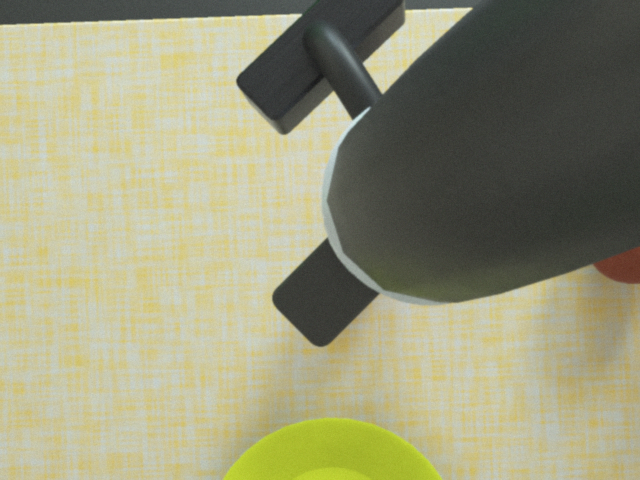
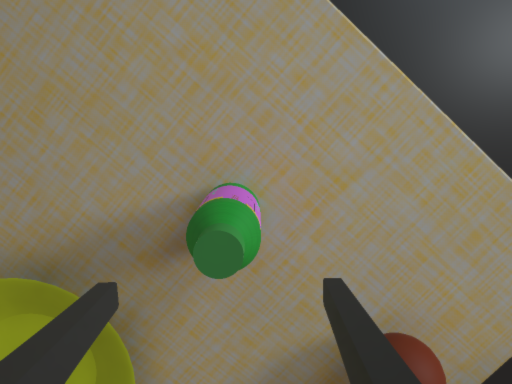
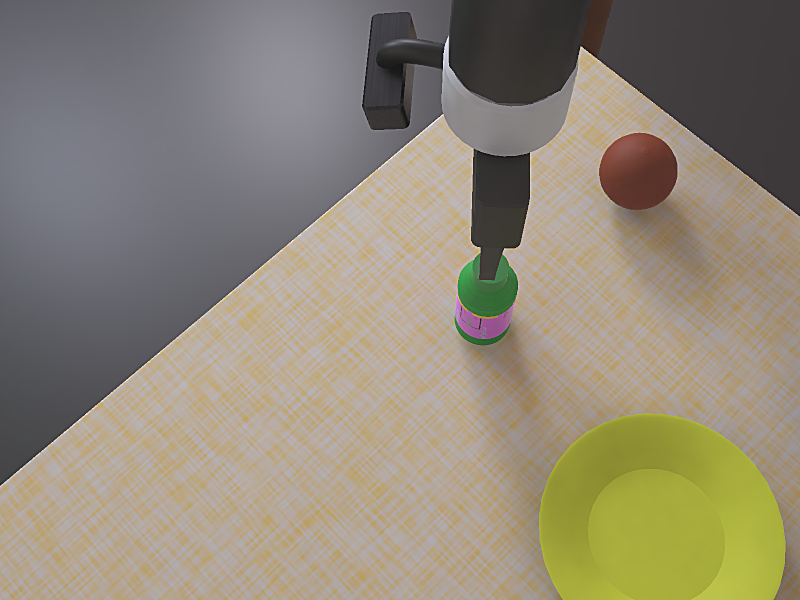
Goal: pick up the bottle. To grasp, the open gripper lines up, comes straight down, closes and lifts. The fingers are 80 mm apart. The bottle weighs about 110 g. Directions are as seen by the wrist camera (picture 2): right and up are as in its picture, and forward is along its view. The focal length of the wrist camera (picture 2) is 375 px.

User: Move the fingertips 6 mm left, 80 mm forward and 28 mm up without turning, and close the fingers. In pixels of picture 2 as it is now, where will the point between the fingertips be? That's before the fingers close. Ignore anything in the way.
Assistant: (223, 210)

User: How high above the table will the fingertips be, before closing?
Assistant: 80 mm

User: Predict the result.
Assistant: It slips out as the fingers close.

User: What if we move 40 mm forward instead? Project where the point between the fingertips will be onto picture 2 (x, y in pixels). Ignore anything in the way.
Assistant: (228, 269)

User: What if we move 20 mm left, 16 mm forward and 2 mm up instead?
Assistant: (177, 277)

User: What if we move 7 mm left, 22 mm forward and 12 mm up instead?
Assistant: (209, 252)

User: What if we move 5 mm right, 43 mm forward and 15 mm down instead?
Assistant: (237, 298)

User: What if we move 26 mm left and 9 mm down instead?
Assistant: (153, 315)

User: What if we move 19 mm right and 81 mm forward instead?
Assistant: (264, 256)

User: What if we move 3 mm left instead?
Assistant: (212, 292)

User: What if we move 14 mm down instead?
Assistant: (220, 328)
